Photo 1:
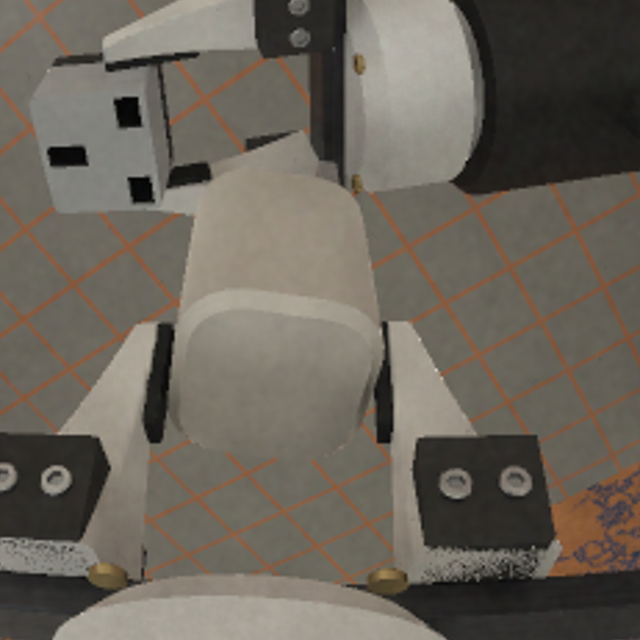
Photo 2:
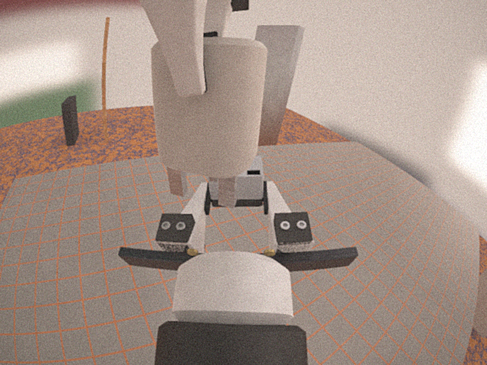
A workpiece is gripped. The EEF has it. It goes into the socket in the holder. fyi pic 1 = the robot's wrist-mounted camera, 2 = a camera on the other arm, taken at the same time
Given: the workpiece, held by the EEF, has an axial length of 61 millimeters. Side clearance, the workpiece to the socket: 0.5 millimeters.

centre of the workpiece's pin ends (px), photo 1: [274, 208]
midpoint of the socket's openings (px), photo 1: [96, 154]
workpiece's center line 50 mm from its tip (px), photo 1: [272, 348]
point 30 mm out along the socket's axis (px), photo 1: [67, 229]
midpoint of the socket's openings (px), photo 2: [236, 165]
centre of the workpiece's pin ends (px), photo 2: [210, 186]
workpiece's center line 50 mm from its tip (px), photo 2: [210, 70]
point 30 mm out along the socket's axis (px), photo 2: [233, 120]
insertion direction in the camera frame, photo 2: [0.03, 0.85, 0.53]
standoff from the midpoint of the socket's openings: 12.6 mm
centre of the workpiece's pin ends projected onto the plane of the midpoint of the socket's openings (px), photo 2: [213, 207]
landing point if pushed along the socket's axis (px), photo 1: [275, 178]
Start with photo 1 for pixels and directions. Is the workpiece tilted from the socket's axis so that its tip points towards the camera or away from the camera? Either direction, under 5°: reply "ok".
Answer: away
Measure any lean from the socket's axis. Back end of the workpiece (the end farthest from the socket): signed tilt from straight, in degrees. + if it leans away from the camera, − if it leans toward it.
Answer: -6°
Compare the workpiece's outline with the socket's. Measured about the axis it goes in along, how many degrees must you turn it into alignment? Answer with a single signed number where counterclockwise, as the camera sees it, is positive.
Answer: +13 degrees
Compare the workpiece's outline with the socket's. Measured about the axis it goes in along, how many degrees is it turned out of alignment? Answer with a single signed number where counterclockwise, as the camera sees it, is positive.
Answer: -13 degrees
